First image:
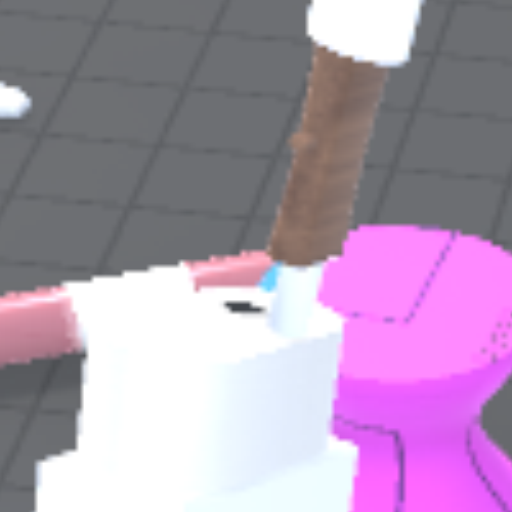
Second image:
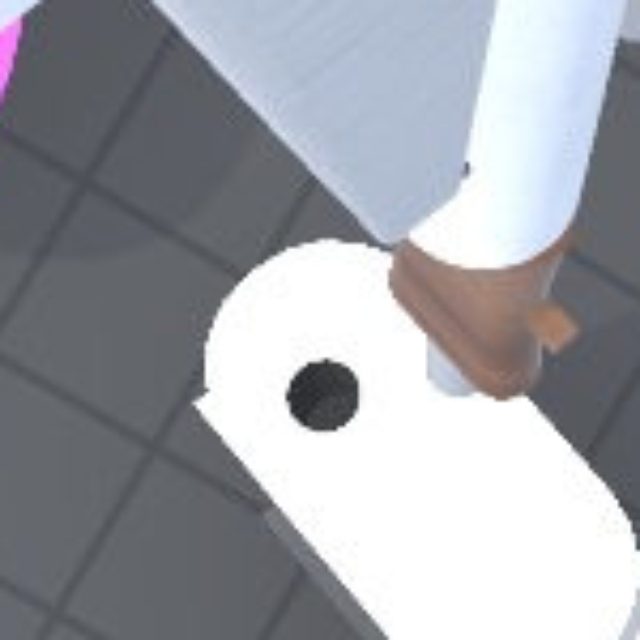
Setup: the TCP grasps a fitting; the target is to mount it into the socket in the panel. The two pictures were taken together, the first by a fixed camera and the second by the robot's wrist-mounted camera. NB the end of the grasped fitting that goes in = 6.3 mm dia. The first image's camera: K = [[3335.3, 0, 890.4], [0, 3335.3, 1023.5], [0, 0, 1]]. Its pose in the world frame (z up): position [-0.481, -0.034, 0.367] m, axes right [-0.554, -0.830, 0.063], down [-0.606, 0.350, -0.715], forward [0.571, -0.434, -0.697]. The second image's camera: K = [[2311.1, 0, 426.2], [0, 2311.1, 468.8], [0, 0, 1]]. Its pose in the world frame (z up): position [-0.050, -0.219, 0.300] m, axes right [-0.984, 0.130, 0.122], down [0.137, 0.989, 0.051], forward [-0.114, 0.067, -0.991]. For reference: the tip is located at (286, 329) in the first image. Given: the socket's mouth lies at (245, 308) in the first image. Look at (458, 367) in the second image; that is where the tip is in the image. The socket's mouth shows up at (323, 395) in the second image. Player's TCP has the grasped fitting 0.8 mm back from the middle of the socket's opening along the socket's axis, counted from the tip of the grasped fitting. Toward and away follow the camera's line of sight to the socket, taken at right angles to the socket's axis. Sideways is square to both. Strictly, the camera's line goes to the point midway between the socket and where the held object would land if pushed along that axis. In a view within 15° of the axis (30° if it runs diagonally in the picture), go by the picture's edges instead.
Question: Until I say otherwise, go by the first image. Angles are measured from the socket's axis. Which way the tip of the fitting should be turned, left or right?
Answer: It should be turned to the right.

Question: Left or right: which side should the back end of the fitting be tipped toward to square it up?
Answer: Left

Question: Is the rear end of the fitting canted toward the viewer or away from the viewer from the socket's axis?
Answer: toward

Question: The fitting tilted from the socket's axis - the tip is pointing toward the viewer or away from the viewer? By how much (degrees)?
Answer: away, 6°

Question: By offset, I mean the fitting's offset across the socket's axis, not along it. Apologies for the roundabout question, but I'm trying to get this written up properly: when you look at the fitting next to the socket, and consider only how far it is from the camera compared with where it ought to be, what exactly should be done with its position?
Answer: Move it farther from the camera
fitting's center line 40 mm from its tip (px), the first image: (348, 77)
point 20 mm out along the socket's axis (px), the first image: (260, 179)
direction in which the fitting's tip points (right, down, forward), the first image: [-0.31, 0.82, 0.49]
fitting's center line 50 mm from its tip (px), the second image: (486, 150)
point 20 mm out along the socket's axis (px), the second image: (288, 337)
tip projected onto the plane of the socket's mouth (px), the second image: (458, 369)
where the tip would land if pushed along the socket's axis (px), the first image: (286, 335)

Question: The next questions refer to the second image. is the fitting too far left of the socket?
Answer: no

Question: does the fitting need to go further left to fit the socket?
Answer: yes
